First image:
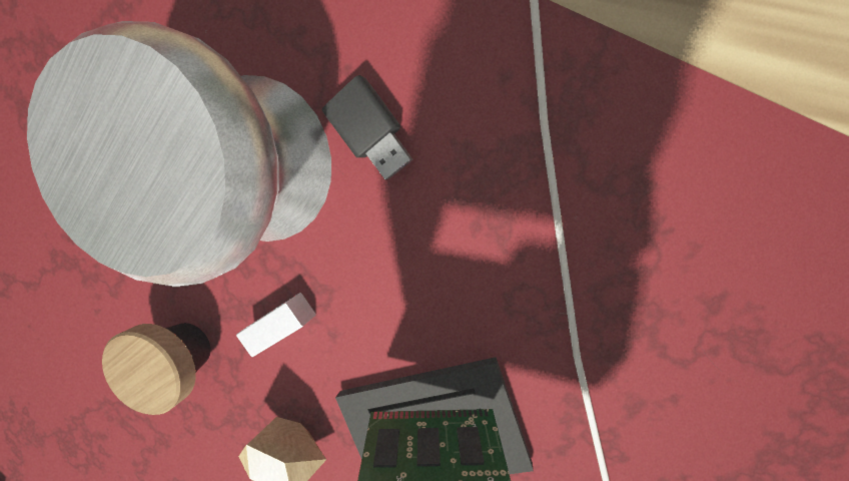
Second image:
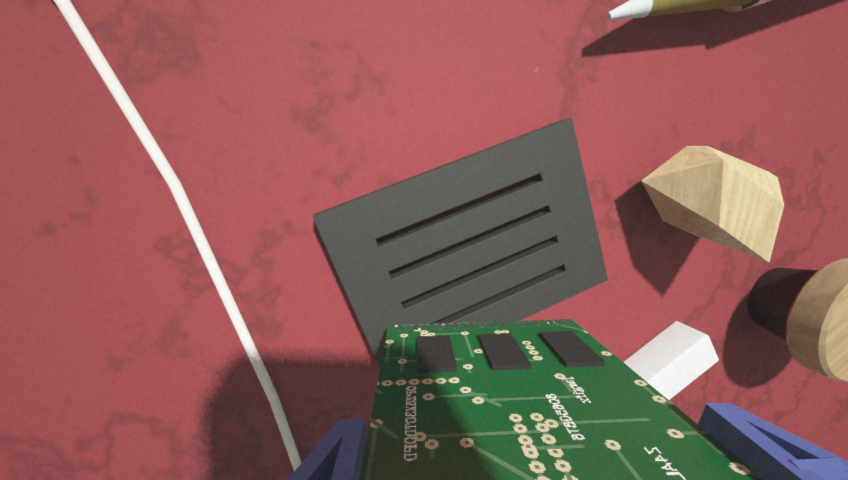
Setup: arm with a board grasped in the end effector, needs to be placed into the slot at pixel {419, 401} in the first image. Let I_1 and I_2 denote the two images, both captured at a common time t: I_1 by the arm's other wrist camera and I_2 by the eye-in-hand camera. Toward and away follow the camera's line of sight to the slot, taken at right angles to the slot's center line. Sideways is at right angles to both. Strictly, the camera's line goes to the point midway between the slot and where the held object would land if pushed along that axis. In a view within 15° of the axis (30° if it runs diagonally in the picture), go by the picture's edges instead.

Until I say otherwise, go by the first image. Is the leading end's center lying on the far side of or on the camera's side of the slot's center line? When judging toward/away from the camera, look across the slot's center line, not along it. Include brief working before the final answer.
The first image: leading end at [431, 411], slot at [419, 401]
The second image: leading end at [480, 324], slot at [492, 300]
Let g be the gap along the axis, d the offset away from the first image's camera, and s the offset to the right in the first image
s ≈ 5.8 mm
In the first image it looks 1.7 mm out along the axis: 0.62 g + 0.78 d - 0.02 s = 1.7
In the second image it looks 1.8 mm out along the axis: 0.52 g - 0.4 d - 0.75 s = 1.8
Solving: g = 8.5 mm, d = -4.4 mm
So: camera's side
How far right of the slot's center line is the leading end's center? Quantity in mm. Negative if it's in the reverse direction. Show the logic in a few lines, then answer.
Leading end at [431, 411], slot at [419, 401]
Gap along the axis ≈ 8.4 mm
Pushed straight in, it lands at [435, 397]
Its miss has a component of 14.4 px right
Scale that way ≈ 2.46 px/mm
Offset = 14.4 / 2.46 = 5.9 mm
So: 5.9
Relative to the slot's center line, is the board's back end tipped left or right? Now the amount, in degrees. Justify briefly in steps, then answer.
Leading end at [431, 411]
20 mm back along its center line: [433, 455]
If it were straight, that would be at [421, 451]
The difference has a component of 12.6 px right
At about 3.06 px/mm, that's 12.6 / 3.06 = 4.1 mm
Its back end leans asin(4.1 / 20) = 12° that way, so its leading end points left
So: right, 12°
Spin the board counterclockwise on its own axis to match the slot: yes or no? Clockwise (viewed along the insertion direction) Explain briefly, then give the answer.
Across its leading end, its midline runs from [372, 413] to [491, 410]
Matched to the slot, that would run from [376, 428] to [488, 393]
So it's rolled about 19° clockwise
So: yes
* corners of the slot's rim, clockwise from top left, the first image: [367, 409], [473, 388], [475, 393], [369, 413]
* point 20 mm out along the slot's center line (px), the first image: [407, 437]
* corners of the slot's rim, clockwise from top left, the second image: [412, 332], [564, 264], [565, 271], [415, 338]
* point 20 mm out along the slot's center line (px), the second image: [527, 331]
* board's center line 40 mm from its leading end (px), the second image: [529, 427]
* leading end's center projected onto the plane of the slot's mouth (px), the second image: [469, 312]
